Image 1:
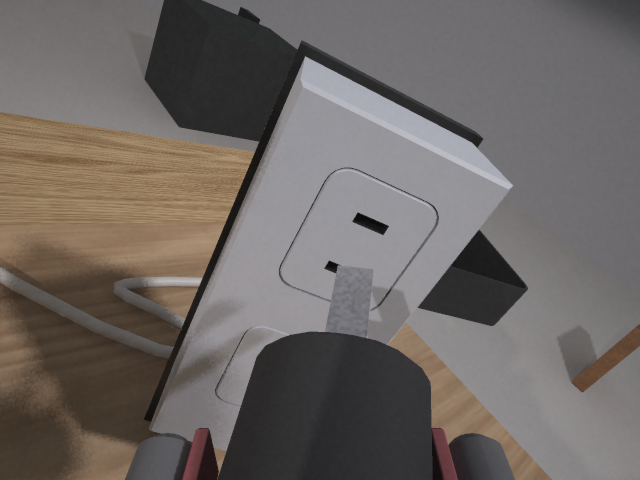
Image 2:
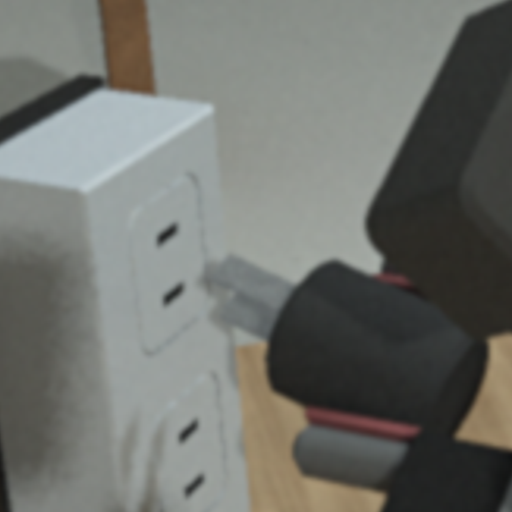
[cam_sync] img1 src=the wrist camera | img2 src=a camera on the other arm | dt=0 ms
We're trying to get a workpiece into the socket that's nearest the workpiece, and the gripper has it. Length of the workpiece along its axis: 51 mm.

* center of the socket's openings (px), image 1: (355, 248)
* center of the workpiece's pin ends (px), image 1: (354, 291)
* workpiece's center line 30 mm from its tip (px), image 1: (329, 460)
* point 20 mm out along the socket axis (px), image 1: (364, 312)
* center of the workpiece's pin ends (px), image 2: (223, 285)
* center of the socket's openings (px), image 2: (170, 264)
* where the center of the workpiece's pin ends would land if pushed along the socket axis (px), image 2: (172, 276)
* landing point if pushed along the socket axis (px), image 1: (350, 258)
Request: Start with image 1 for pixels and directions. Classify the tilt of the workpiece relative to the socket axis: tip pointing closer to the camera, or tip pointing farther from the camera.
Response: closer
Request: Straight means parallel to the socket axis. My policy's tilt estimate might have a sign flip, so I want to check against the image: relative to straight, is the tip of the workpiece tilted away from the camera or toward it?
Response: The tip is tilted toward the camera.
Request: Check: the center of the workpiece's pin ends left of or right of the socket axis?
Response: left
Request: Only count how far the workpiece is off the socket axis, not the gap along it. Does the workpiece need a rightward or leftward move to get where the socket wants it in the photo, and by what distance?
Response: Rightward, 1.3 mm
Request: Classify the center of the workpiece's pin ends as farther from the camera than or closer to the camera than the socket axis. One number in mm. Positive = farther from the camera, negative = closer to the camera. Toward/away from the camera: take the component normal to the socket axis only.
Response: 2.5
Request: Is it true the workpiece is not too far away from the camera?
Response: No
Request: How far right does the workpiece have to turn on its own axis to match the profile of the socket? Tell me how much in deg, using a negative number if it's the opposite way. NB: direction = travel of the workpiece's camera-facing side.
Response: 26
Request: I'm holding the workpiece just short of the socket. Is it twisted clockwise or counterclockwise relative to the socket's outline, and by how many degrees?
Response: Counterclockwise, 26 degrees.
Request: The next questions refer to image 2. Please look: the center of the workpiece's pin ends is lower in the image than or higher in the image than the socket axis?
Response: lower
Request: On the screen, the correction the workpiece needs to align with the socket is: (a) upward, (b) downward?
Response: (a) upward
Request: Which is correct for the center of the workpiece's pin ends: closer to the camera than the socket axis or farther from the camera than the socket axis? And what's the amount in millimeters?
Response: farther, 1.6 mm
